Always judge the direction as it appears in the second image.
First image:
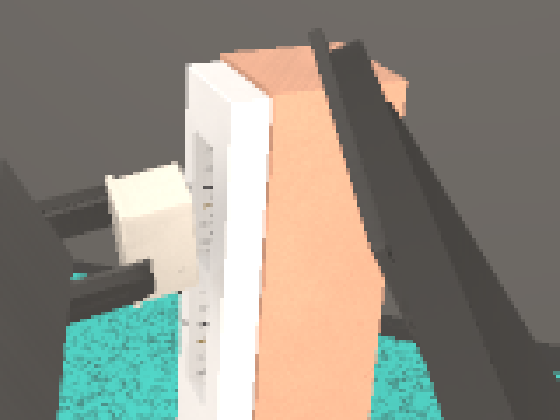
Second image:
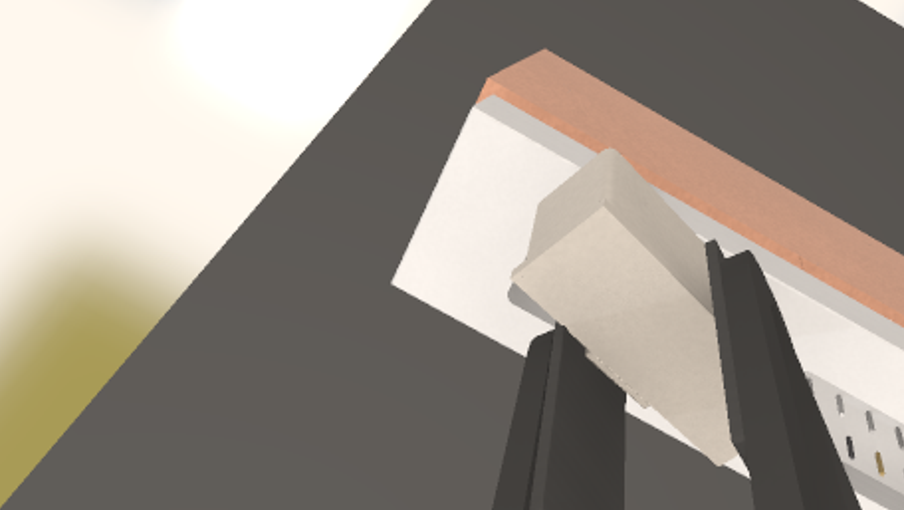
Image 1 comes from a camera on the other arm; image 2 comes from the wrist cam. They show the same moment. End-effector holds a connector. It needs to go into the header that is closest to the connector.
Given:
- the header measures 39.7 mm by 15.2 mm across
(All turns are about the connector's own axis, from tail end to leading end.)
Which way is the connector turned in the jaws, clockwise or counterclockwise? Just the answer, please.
counterclockwise
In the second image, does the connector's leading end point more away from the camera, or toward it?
away
